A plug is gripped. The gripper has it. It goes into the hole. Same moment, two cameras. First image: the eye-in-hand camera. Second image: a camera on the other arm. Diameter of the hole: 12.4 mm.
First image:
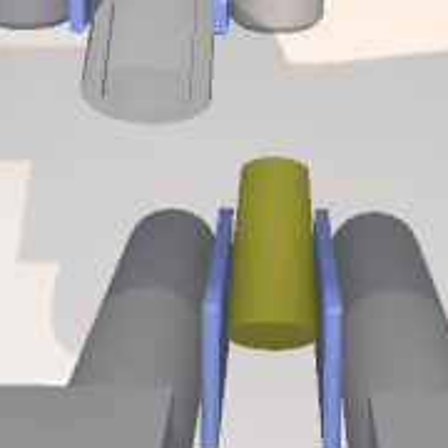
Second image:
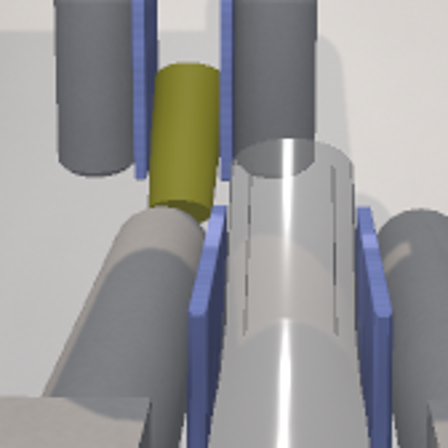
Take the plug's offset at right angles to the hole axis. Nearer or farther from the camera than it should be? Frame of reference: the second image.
farther

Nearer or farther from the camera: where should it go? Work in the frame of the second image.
nearer

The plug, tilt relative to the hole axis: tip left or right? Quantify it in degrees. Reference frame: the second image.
0°

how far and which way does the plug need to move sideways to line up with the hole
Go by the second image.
16.9 mm right

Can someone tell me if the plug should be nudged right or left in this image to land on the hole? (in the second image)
It should be nudged right.
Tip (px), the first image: (274, 171)
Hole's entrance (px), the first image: (146, 96)
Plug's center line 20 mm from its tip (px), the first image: (272, 305)
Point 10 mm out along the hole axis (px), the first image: (139, 165)
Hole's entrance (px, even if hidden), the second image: (292, 169)
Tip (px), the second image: (180, 213)
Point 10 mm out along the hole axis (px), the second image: (292, 109)
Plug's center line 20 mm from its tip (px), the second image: (189, 102)
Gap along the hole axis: 2.5 mm
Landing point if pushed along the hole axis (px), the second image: (178, 228)
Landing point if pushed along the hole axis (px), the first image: (275, 156)

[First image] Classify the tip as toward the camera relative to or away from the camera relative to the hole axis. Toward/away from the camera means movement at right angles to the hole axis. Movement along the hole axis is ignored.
Away

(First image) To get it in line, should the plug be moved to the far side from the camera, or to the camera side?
To the camera side, 18.8 mm.
